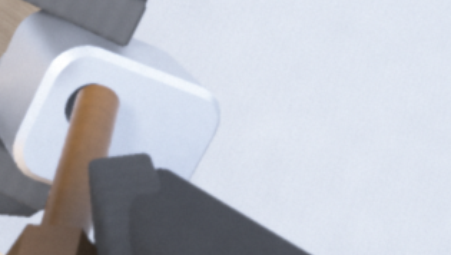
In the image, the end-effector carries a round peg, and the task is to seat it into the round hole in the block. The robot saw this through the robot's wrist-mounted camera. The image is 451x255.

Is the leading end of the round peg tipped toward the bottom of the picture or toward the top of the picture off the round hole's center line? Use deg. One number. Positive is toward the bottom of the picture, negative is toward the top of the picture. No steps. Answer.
-12
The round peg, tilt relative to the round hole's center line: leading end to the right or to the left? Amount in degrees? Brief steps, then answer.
Leading end at (98, 102)
20 mm back along its center line: (69, 212)
If it were straight, that would be at (161, 177)
The difference has a component of 81.6 px to the left
At about 9.24 px/mm, that's 81.6 / 9.24 = 8.8 mm
Its back end leans asin(8.8 / 20) = 26° that way, so its leading end points to the right
Final answer: right, 26°
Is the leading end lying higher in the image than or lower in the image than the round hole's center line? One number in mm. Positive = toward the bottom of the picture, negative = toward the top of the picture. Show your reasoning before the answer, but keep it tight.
Leading end at (98, 102), round hole at (89, 107)
Gap along the axis ≈ 7.6 mm
Pushed straight in, it lands at (78, 79)
Its miss has a component of 29.3 px toward the top of the picture
Scale that way ≈ 7.52 px/mm
Offset = 29.3 / 7.52 = 3.9 mm
Final answer: -3.9
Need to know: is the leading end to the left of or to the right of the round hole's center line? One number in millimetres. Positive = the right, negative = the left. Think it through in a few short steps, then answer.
Leading end at (98, 102), round hole at (89, 107)
Gap along the axis ≈ 7.6 mm
Pushed straight in, it lands at (78, 79)
Its miss has a component of 12.6 px to the left
Scale that way ≈ 7.7 px/mm
Offset = 12.6 / 7.7 = 1.6 mm
Final answer: -1.6
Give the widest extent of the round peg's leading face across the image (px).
44 px
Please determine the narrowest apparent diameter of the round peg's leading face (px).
36 px
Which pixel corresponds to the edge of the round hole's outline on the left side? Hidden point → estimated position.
(64, 110)
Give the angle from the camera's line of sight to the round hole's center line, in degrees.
30°
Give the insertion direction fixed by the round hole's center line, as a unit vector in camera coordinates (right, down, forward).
[-0.23, -0.49, 0.84]
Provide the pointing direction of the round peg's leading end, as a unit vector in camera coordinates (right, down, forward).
[0.23, -0.66, 0.71]
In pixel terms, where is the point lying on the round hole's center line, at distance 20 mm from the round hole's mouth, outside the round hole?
(146, 177)
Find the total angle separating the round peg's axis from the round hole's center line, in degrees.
29°
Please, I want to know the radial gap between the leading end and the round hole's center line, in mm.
4.2 mm
